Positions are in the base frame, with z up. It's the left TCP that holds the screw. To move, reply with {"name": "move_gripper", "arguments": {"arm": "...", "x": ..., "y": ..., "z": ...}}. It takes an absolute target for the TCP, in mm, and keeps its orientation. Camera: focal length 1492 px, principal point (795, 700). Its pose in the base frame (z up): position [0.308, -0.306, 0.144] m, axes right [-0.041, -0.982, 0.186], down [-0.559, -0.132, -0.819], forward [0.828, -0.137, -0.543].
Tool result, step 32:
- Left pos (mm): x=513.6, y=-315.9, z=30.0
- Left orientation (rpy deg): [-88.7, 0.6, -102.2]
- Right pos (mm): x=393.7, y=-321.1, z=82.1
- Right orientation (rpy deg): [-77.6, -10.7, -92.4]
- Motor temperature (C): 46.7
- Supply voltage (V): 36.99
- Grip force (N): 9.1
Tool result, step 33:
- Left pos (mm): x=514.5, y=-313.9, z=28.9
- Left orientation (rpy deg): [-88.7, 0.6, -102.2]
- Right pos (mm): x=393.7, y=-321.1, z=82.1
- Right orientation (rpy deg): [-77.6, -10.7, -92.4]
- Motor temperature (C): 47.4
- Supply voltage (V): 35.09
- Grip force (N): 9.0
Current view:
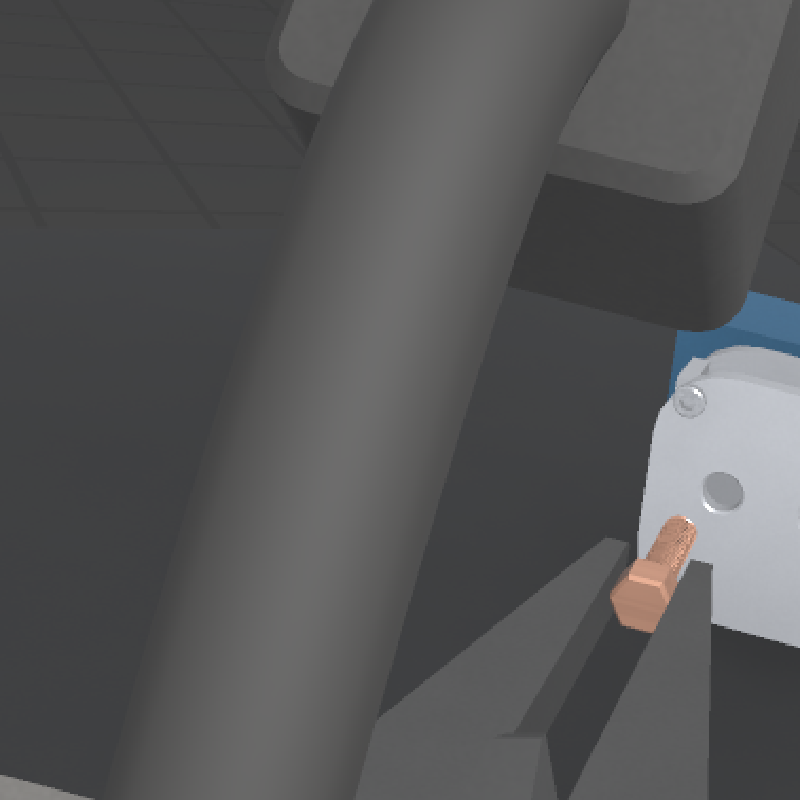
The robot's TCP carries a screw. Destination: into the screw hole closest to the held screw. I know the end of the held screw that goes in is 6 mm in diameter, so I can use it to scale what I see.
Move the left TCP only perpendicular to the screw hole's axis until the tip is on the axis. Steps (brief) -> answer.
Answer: Now at x=514.5, y=-313.9, z=28.9
Move by x=-0.9, y=-3.3, z=2.3
x: 514.5 - 0.9 = 513.6
y: -313.9 - 3.3 = -317.2
z: 28.9 + 2.3 = 31.2
Answer: {"name": "move_gripper", "arguments": {"arm": "left", "x": 513.6, "y": -317.2, "z": 31.2}}
